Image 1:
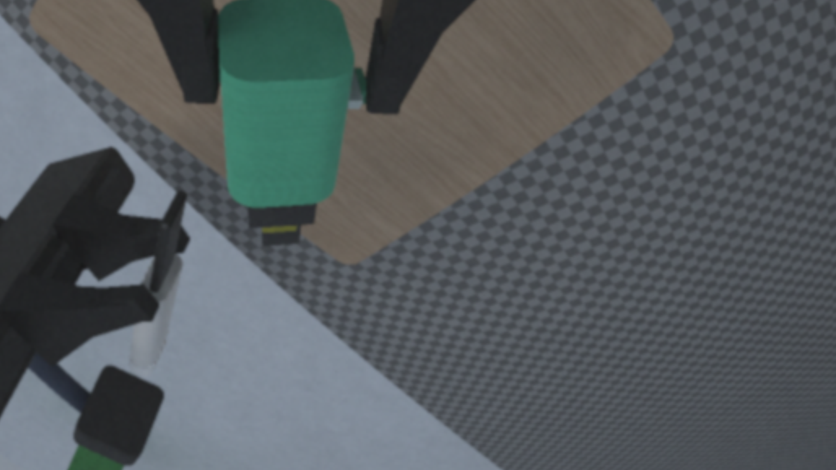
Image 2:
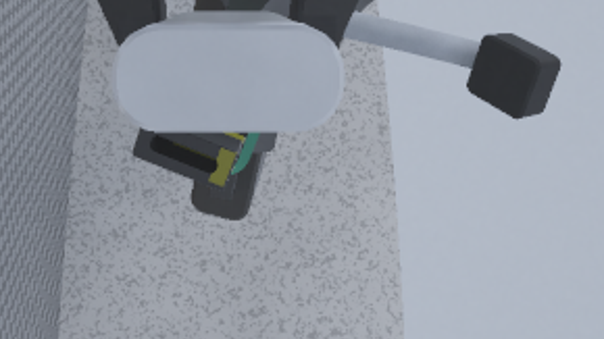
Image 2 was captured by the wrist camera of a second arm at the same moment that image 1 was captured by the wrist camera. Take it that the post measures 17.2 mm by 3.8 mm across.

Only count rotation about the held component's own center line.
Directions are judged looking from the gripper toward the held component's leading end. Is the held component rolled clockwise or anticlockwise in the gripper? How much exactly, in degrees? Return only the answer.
8 deg anticlockwise
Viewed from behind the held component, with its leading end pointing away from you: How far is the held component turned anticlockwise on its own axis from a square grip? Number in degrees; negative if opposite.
+8
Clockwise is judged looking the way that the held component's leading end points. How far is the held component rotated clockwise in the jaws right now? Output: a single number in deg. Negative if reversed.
-8
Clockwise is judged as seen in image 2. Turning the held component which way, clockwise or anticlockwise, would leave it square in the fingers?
Anticlockwise
